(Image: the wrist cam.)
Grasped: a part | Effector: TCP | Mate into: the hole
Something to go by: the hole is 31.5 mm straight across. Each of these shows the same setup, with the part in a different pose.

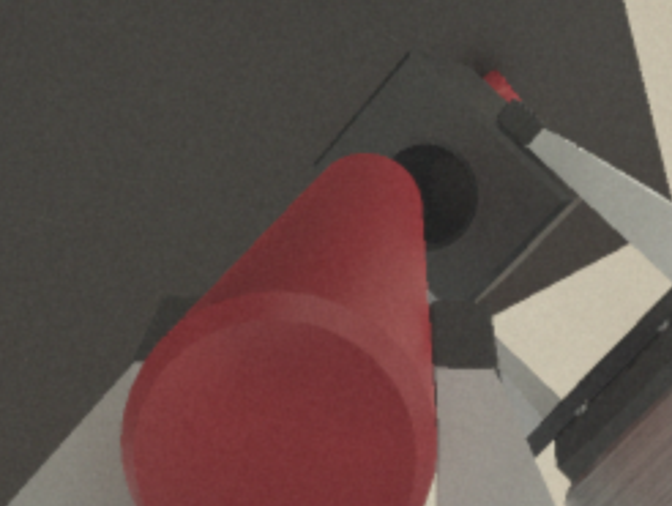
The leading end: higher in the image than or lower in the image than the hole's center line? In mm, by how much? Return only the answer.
Lower, 0.1 mm
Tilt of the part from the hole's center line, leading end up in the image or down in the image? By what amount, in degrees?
Up, 9°
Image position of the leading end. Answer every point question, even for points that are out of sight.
(365, 208)
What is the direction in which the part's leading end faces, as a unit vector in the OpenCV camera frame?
[0.00, -0.09, 1.00]
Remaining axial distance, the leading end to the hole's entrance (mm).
Unclear at this size: roughly 12 to 36 mm. A closer look would settle it.

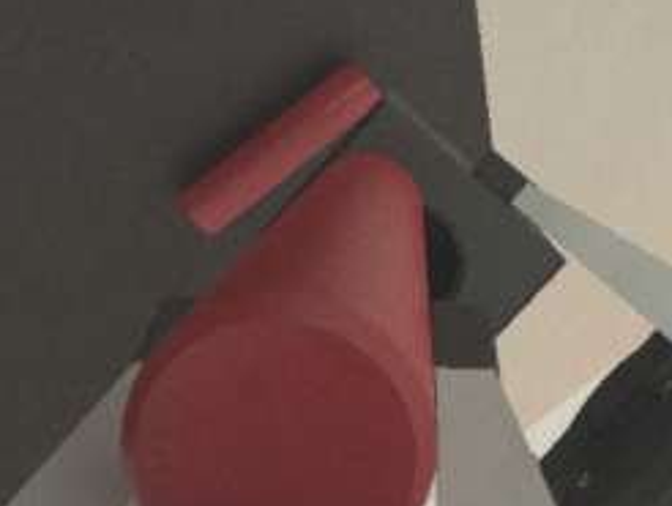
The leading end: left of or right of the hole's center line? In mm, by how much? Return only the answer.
Left, 9.8 mm
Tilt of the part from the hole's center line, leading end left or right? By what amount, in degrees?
0°
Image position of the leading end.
(365, 208)
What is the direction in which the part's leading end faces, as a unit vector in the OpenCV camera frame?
[0.00, -0.09, 1.00]
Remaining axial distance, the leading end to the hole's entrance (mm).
Unclear from nearly end-on: roughly 0 to 3 mm. A look from the side would settle it.
